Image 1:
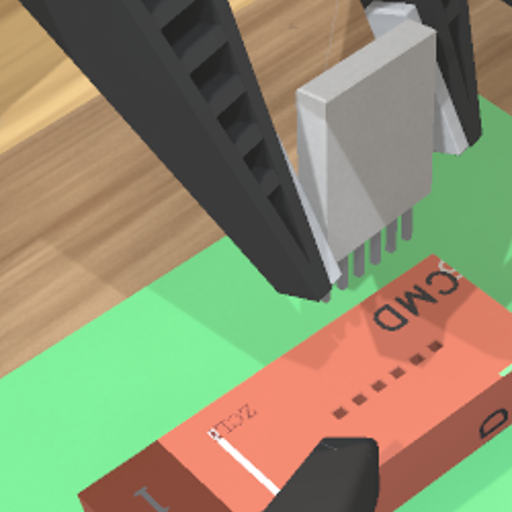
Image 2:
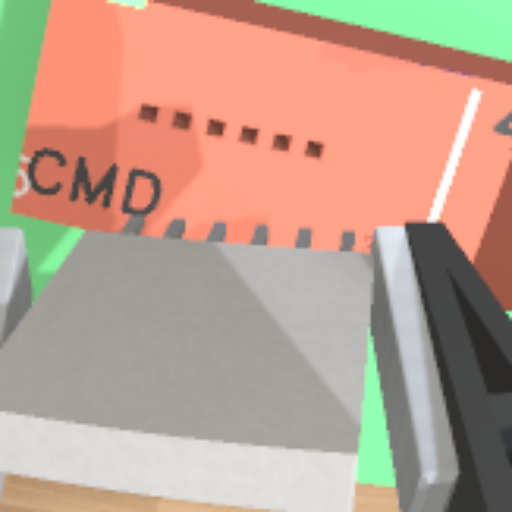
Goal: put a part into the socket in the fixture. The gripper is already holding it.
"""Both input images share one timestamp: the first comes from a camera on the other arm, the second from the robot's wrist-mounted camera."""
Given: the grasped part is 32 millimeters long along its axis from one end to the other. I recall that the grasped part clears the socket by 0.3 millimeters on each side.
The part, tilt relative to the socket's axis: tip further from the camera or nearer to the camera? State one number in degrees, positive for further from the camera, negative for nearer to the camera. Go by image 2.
3

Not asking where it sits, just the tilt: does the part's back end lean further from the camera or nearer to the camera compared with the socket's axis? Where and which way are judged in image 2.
nearer

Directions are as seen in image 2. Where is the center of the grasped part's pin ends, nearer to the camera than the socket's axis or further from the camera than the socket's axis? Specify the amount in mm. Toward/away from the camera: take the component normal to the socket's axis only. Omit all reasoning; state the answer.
nearer, 0.1 mm

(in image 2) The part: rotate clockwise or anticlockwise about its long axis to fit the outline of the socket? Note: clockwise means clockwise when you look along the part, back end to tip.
clockwise

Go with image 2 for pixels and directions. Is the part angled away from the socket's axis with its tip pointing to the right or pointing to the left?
right

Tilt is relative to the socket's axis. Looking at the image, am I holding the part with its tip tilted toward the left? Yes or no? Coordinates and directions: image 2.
No
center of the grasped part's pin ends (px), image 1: [366, 268]
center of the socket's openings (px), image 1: [388, 378]
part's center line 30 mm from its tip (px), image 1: [368, 69]
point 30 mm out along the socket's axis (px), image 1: [357, 223]
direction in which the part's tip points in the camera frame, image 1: [-0.07, 0.74, 0.67]
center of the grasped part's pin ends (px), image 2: [241, 229]
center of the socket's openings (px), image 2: [232, 132]
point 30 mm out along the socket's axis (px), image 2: [245, 279]
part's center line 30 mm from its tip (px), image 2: [158, 451]
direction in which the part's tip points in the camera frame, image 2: [0.20, -0.23, 0.95]
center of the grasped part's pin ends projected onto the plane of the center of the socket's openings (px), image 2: [232, 132]
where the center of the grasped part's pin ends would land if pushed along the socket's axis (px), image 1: [388, 378]
